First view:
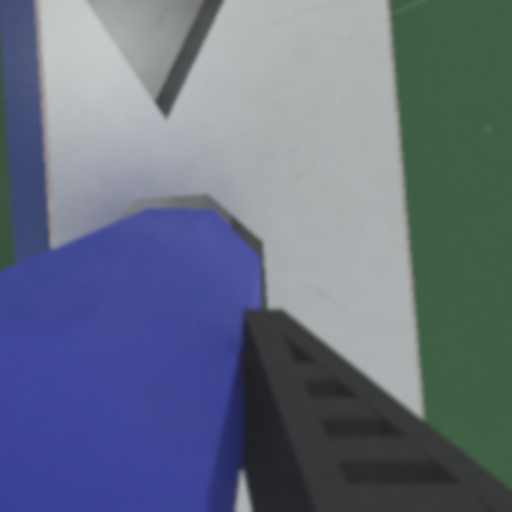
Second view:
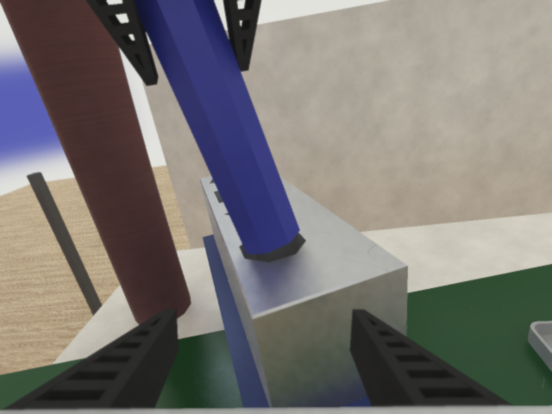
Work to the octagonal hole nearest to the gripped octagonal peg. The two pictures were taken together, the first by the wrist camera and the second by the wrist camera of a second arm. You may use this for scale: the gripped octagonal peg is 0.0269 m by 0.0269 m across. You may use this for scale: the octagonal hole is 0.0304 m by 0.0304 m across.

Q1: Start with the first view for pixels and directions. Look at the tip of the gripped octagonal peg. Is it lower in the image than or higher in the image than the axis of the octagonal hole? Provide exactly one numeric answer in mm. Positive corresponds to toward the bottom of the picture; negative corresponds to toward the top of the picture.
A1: 0.0
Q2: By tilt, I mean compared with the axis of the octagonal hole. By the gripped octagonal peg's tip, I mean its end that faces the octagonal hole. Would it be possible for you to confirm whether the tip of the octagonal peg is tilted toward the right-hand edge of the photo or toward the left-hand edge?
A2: It is tilted toward the right-hand edge.
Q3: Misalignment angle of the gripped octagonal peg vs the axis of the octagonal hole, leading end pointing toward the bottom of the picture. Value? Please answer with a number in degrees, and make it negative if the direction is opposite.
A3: 5.1
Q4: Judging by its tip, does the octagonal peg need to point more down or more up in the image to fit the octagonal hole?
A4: up
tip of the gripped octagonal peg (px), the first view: (180, 289)
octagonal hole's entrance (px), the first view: (178, 285)
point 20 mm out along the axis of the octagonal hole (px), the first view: (190, 314)
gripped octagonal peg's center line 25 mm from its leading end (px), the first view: (163, 312)
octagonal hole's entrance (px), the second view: (272, 243)
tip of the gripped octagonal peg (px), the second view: (271, 237)
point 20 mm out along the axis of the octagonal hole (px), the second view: (265, 205)
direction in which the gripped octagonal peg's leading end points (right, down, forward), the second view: [0.35, 0.88, 0.33]
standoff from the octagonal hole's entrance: 3.2 mm
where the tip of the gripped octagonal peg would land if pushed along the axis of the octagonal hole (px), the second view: (272, 243)
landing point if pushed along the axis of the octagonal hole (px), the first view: (178, 285)
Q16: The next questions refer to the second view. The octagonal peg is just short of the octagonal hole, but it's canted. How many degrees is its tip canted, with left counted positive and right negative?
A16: -11.6°
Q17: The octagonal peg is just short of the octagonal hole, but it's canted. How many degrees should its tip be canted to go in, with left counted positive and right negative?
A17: +11.6°
